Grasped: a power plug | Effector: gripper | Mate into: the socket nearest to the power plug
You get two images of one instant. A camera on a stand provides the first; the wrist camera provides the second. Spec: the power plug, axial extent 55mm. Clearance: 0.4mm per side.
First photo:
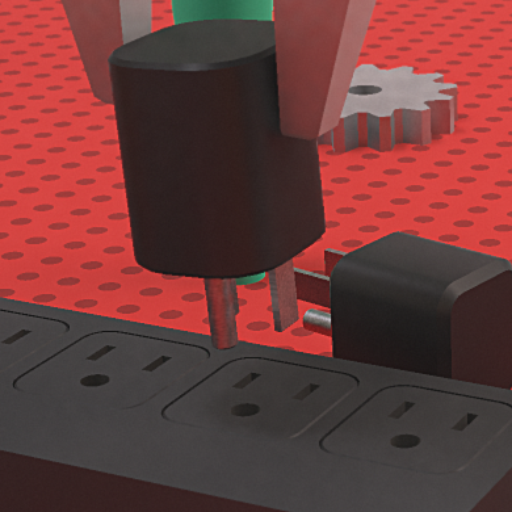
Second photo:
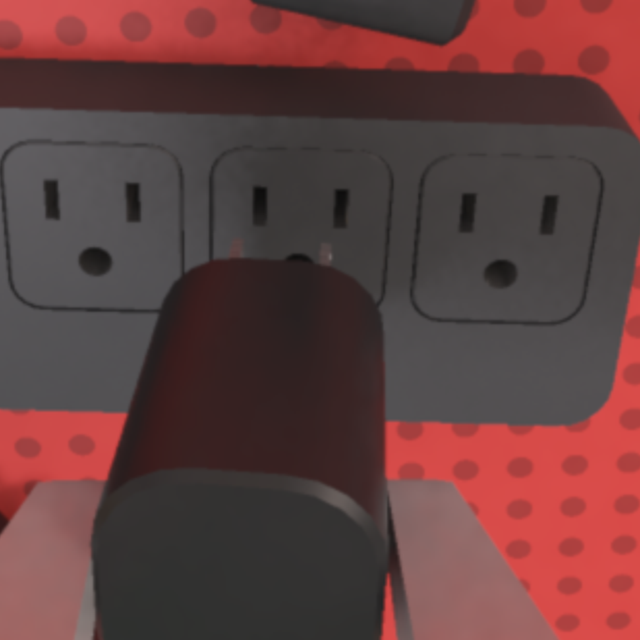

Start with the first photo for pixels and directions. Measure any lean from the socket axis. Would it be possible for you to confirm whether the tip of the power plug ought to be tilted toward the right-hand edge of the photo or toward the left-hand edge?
It ought to be tilted toward the left-hand edge.
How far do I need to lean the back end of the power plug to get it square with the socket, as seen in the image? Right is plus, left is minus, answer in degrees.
3°
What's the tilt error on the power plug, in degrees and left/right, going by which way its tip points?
3° right
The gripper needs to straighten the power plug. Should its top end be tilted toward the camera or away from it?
toward
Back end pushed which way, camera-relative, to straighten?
Toward the camera.
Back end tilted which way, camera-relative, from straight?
Away from the camera.
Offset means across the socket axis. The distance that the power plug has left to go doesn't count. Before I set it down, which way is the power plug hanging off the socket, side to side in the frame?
Left
